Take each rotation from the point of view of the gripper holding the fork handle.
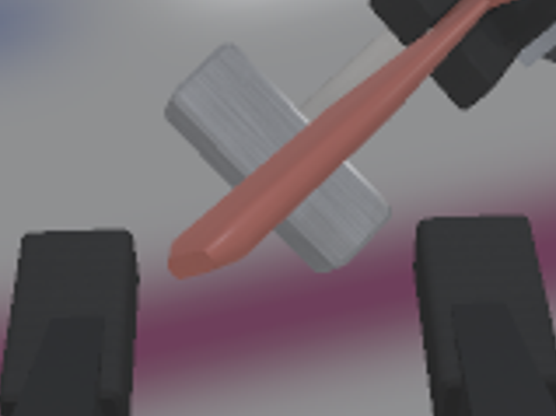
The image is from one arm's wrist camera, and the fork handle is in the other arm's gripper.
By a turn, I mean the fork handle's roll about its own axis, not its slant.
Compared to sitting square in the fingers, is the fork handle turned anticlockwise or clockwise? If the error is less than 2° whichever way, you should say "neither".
Anticlockwise
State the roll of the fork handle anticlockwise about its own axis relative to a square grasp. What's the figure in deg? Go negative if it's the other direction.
+19
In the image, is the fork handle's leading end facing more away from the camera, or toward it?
Toward
